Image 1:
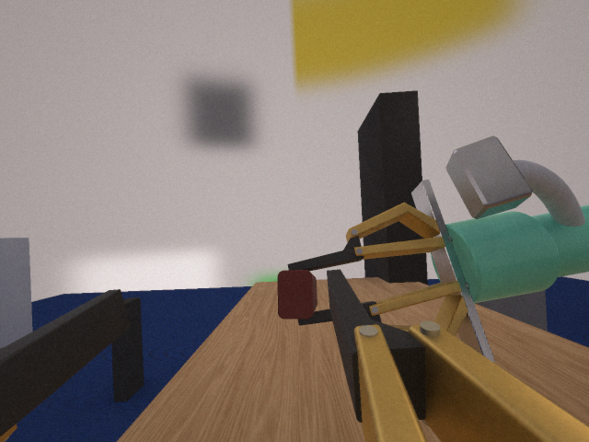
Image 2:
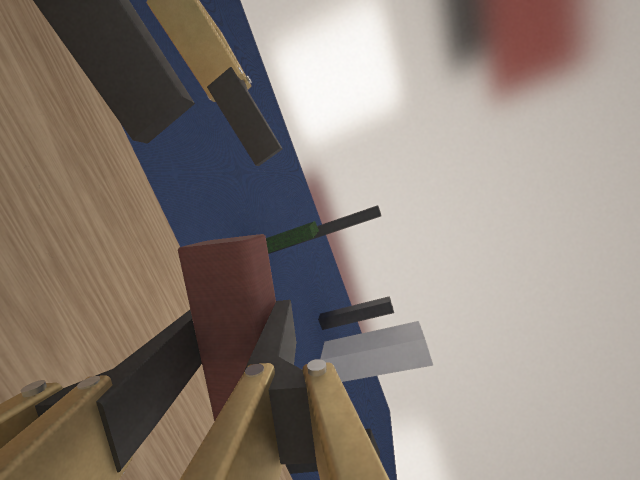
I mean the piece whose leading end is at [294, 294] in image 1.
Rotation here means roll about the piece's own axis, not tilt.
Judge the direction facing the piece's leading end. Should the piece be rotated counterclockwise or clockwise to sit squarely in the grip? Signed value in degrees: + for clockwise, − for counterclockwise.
-10

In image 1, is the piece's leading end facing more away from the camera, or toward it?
Toward
